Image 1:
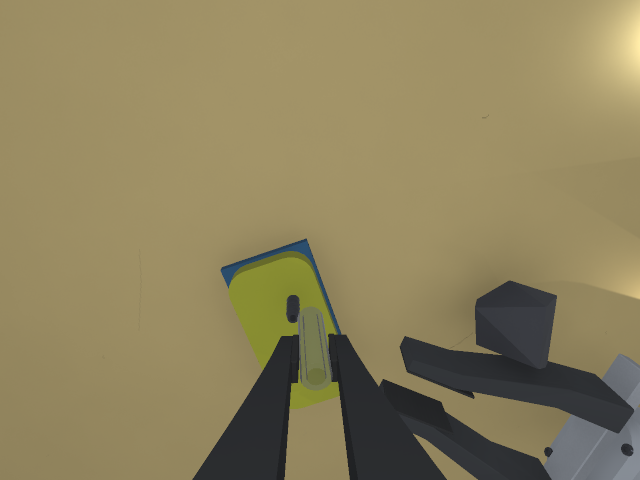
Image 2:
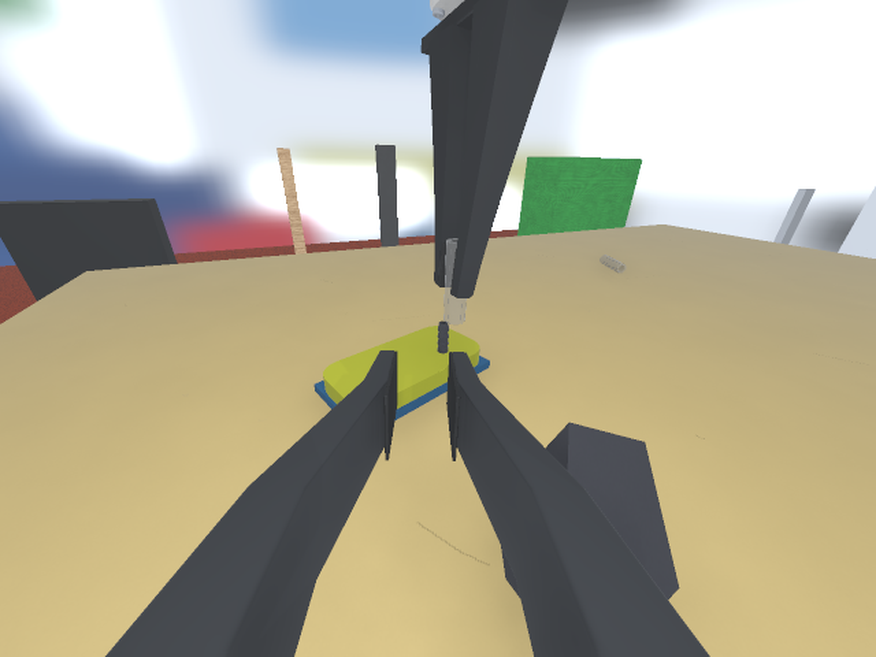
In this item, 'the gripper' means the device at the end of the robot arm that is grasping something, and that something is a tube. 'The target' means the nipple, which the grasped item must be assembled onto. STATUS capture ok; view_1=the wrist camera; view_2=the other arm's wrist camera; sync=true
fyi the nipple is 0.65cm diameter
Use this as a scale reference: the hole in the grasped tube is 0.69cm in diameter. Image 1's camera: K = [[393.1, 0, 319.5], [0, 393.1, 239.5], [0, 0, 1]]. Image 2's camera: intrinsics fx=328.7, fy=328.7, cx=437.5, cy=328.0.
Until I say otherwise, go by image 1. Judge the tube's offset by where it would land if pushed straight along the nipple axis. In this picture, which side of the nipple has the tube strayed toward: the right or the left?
It has strayed toward the right.

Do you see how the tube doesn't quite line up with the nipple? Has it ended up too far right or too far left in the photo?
It's ended up too far right.

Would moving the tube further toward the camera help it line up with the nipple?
No
